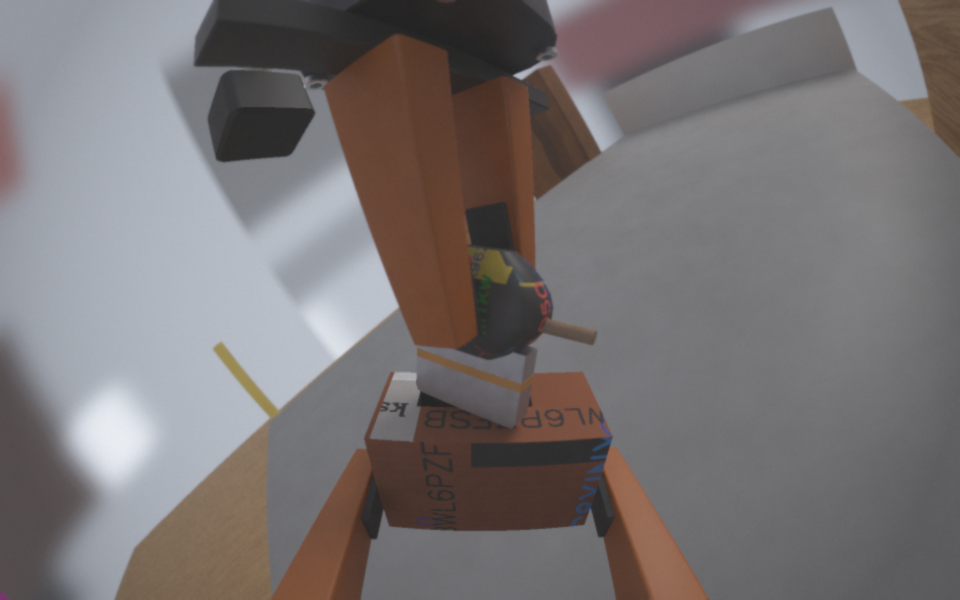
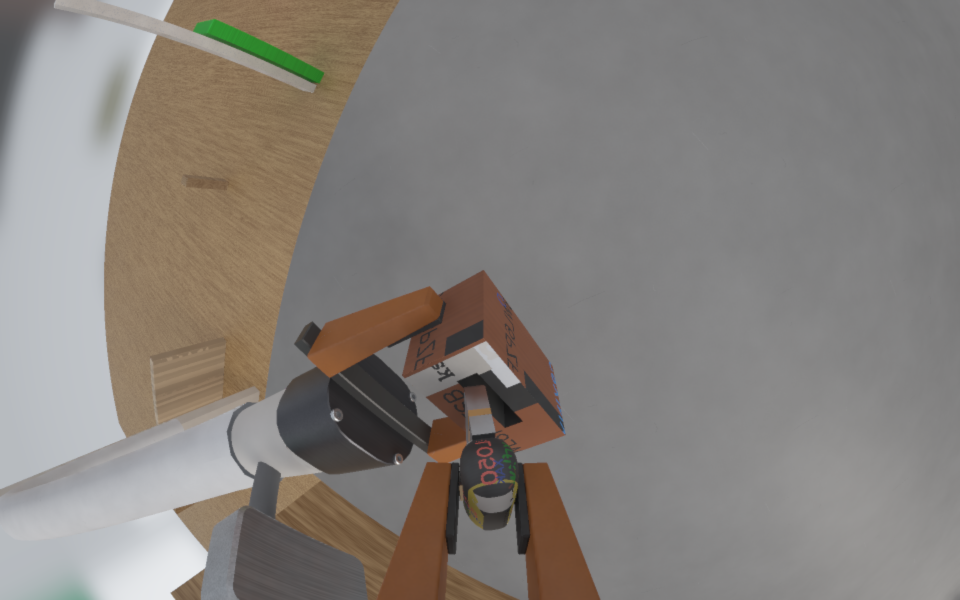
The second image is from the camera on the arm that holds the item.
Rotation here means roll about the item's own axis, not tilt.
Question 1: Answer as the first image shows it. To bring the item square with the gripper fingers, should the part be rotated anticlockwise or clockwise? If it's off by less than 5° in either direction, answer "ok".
ok
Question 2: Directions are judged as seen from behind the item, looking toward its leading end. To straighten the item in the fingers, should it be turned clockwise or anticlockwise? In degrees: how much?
0.0°
